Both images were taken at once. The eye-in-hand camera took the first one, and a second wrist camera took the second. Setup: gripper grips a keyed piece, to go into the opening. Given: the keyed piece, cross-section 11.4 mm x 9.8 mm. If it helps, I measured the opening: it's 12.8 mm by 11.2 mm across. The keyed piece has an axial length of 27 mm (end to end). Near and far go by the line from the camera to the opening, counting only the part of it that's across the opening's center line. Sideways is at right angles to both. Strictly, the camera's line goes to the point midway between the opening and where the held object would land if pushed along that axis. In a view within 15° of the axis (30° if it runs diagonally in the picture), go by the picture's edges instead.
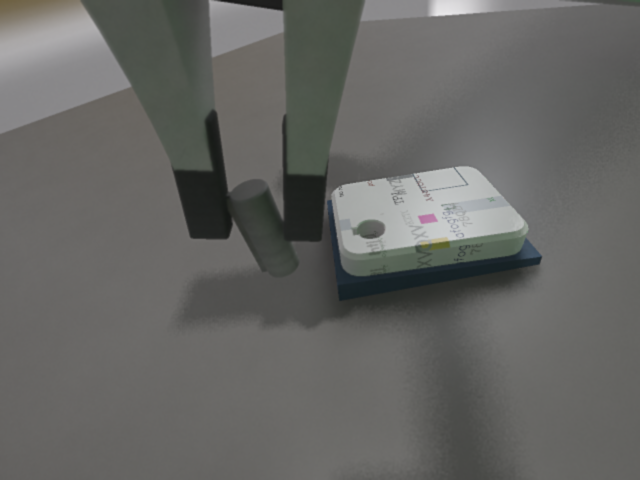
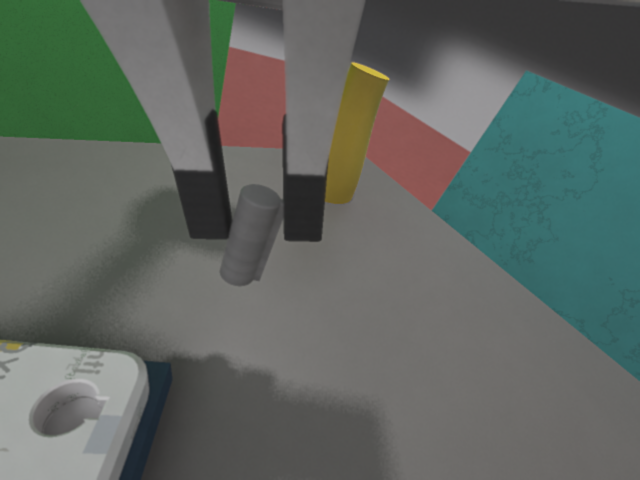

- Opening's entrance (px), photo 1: (370,228)
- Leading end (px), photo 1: (283,265)
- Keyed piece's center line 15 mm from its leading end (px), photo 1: (266,227)
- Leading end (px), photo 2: (237,274)
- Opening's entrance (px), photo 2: (66,406)
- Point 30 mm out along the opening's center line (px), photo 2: (26,324)
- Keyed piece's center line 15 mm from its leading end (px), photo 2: (249,234)
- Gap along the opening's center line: 16.4 mm
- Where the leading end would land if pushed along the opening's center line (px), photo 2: (231,310)
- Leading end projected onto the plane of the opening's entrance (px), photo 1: (294,300)
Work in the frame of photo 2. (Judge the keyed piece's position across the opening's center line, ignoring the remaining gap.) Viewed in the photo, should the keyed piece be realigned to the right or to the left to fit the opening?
Left
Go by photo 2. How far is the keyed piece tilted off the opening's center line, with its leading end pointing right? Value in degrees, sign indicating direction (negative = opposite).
-6
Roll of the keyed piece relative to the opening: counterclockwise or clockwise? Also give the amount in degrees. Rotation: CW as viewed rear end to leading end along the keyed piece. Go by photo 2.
Clockwise, 1 deg
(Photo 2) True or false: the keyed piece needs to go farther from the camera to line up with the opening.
False
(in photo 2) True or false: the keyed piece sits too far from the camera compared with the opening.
True
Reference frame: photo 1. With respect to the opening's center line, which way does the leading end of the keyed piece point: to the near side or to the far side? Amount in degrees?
0 deg
